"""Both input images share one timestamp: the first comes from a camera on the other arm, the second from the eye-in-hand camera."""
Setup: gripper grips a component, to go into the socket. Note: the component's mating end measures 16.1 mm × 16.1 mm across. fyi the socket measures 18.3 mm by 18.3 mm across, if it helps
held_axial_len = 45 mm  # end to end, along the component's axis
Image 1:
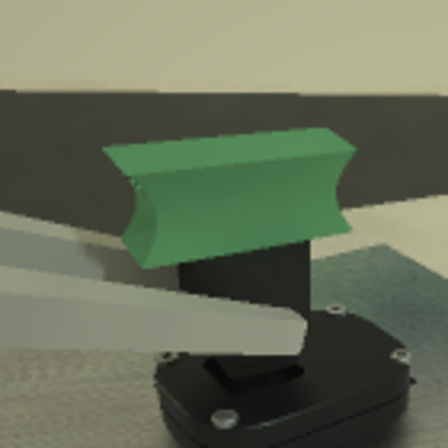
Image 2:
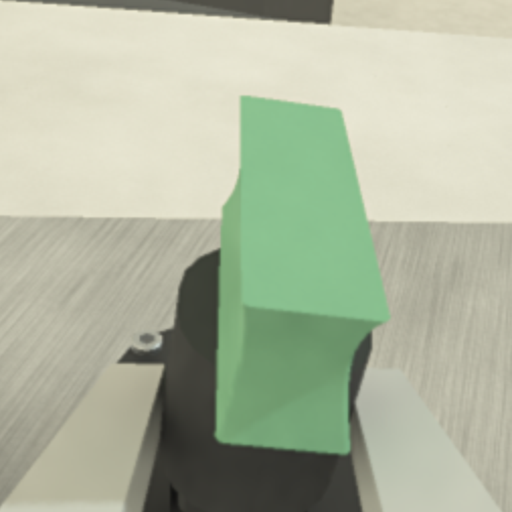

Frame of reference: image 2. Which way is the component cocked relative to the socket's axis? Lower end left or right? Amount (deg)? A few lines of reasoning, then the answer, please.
Lower end at [239, 475]
30 mm back along its center line: [277, 298]
If it were straight, that would be at [256, 296]
The difference has a component of 21.7 px right
At about 8.63 px/mm, that's 21.7 / 8.63 = 2.5 mm
Its tail end leans asin(2.5 / 30) = 5° that way, so its lower end points left
Answer: Left, 5 degrees
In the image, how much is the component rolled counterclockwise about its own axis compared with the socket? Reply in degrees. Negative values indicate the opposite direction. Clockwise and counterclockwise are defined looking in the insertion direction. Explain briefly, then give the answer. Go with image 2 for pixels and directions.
Across its lower end, its midline runs from [182, 470] to [295, 480]
Matched to the socket, that would run from [182, 473] to [294, 477]
So it's rolled about 4° clockwise
Answer: -4
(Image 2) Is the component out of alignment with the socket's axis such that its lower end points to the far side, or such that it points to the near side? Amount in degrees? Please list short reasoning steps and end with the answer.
If it were straight, the component would be seen about 42° from end-on
It's seen about 42° from end-on
Its tail end leans 42 - 42 = 0°
Answer: 0 degrees
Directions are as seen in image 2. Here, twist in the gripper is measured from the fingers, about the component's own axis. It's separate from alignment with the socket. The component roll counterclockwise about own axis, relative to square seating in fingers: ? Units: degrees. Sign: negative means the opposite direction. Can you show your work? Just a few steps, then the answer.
Across its lower end, its midline runs from [182, 470] to [295, 480]
Square in the fingers, that would run from [182, 468] to [295, 481]
So it's rolled about 2° counterclockwise
Answer: 2
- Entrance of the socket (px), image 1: [253, 367]
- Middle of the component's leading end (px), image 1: [251, 354]
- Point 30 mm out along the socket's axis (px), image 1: [239, 239]
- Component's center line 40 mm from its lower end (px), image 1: [239, 176]
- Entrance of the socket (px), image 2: [237, 492]
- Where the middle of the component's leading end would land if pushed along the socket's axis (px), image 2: [237, 492]
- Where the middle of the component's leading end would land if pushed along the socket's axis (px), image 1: [253, 367]
